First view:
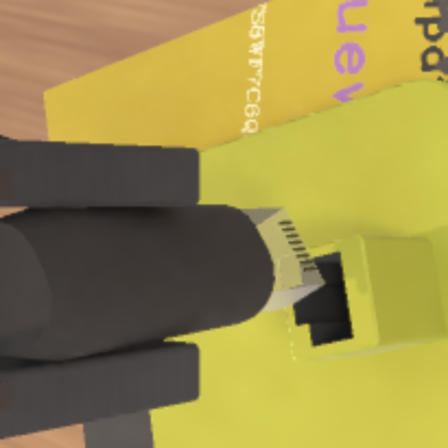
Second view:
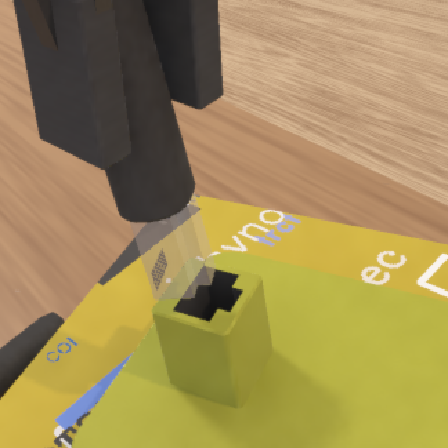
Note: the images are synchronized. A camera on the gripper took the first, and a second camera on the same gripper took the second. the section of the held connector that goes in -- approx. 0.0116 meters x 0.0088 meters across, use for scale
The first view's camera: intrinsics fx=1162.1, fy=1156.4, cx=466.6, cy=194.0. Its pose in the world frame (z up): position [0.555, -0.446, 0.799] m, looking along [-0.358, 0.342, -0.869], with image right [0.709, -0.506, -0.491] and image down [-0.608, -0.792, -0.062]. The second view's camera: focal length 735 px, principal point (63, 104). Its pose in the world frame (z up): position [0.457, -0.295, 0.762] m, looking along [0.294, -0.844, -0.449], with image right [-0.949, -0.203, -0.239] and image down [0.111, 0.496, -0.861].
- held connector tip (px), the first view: (286, 257)
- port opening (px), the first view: (325, 299)
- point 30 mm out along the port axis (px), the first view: (170, 303)
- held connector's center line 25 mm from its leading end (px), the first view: (180, 269)
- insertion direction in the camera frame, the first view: [0.49, 0.06, 0.87]
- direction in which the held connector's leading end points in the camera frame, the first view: [0.33, 0.00, 0.94]
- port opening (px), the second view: (206, 292)
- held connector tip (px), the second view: (181, 278)
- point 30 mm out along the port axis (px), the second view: (177, 152)
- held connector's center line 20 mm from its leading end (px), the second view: (149, 173)
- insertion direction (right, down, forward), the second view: [0.24, 0.86, 0.45]
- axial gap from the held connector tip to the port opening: 8.0 mm
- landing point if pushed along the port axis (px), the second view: (189, 313)
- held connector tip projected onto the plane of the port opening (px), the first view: (322, 258)
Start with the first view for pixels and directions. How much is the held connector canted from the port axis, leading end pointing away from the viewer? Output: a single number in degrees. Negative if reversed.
10
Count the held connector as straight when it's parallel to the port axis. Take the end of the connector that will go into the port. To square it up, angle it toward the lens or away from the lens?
Toward the lens
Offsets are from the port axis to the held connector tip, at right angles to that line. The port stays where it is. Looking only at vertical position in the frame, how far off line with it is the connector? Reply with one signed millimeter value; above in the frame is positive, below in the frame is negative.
+5.6 mm
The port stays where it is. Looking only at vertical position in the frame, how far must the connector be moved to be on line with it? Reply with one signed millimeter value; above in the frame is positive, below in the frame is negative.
-5.6 mm
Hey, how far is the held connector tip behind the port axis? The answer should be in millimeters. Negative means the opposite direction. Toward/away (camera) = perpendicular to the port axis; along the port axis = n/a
0.7
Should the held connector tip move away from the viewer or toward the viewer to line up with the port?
toward
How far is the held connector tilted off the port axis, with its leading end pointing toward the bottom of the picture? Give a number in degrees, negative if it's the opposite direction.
-4
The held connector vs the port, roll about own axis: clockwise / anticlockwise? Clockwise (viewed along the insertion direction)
anticlockwise
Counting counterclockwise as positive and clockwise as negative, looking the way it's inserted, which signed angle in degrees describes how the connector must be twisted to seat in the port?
-18°
